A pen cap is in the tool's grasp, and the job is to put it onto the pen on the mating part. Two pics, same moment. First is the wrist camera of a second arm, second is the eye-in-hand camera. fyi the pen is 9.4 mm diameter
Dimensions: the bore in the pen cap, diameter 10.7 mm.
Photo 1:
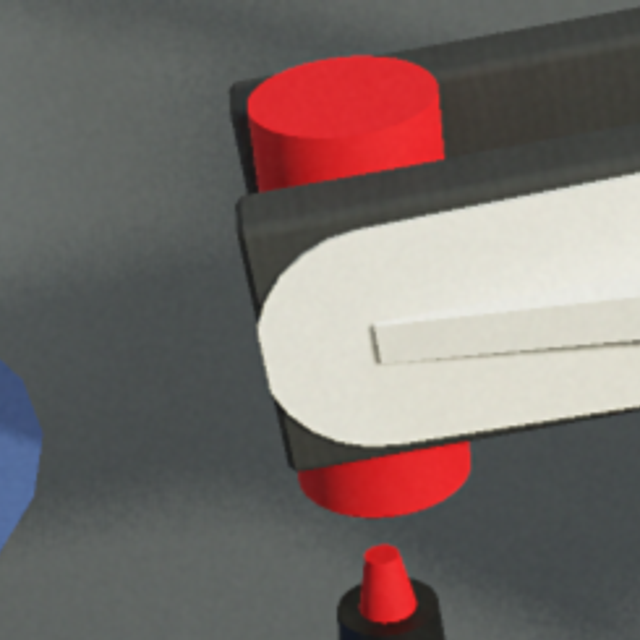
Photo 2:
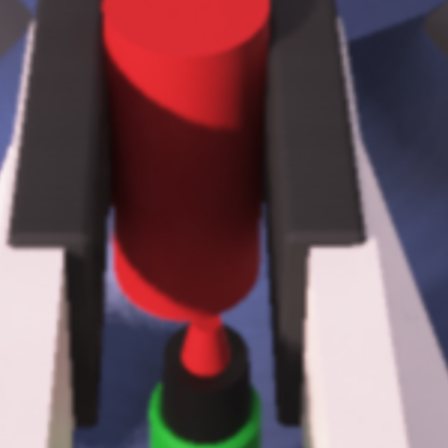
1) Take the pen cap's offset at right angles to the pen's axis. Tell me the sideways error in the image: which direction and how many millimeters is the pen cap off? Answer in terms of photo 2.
Left, 2 mm
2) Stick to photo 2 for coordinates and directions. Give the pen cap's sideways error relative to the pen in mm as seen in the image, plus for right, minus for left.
-2 mm
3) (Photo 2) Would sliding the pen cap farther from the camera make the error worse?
No
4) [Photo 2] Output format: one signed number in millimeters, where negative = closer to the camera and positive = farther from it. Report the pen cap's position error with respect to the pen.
-1
